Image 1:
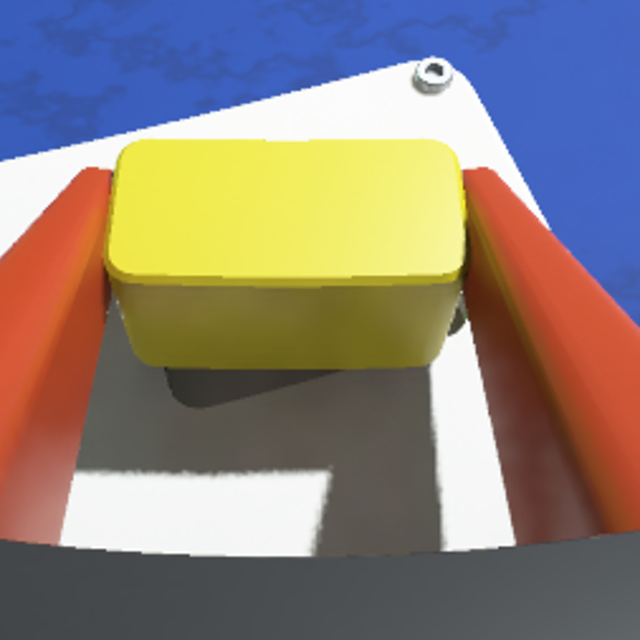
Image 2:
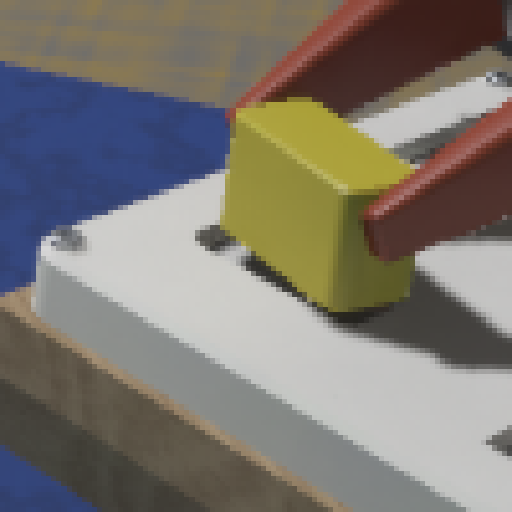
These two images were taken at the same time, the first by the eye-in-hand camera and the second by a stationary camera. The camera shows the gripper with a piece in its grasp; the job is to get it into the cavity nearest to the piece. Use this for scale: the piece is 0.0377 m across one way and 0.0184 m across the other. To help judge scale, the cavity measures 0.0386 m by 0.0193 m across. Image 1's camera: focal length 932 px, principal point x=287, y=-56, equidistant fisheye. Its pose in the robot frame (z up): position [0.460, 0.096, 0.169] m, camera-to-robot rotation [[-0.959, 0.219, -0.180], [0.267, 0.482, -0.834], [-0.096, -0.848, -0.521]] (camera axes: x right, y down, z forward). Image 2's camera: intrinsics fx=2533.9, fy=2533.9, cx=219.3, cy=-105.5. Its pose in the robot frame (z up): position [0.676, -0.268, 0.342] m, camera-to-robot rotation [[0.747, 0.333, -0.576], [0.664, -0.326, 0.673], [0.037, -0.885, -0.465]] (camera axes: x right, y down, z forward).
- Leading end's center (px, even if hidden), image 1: x=287, y=304
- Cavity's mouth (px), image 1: x=307, y=307
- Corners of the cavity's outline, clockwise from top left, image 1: x=143, y=282, x=422, y=206, x=478, y=326, x=176, y=415
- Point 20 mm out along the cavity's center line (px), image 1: x=302, y=229
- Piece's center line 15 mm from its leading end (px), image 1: x=287, y=245
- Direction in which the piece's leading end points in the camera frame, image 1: [0.00, 0.75, 0.66]
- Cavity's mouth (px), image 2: x=299, y=266
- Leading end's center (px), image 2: x=312, y=261
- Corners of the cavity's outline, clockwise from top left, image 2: x=184, y=236, x=252, y=209, x=416, y=297, x=350, y=328
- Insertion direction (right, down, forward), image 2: [-0.16, 0.93, 0.33]
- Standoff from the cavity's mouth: 2.2 mm
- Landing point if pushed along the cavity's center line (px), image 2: x=309, y=272
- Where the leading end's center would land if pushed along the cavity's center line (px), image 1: x=288, y=312
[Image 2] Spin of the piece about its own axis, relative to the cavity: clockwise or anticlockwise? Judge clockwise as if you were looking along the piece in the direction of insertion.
Clockwise
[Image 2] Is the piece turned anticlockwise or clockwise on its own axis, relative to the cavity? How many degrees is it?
16° clockwise
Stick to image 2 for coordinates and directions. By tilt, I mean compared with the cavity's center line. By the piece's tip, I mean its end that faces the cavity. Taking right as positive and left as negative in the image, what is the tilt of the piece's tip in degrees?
2°
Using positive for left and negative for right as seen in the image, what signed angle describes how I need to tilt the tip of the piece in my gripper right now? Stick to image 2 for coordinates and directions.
2°
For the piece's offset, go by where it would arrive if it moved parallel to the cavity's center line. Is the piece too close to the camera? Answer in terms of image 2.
Yes.
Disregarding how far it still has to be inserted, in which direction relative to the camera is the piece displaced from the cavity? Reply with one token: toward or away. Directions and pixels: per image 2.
toward
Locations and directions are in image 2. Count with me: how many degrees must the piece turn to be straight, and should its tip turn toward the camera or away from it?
2 degrees, away from the camera.
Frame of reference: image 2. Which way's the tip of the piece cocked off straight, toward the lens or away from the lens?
Toward
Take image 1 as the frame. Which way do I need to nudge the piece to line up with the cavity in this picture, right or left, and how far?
Right, 2.5 mm
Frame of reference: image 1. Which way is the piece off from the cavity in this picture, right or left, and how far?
Left, 2.5 mm
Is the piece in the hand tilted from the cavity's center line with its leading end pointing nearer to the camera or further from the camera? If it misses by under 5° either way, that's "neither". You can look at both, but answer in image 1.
neither
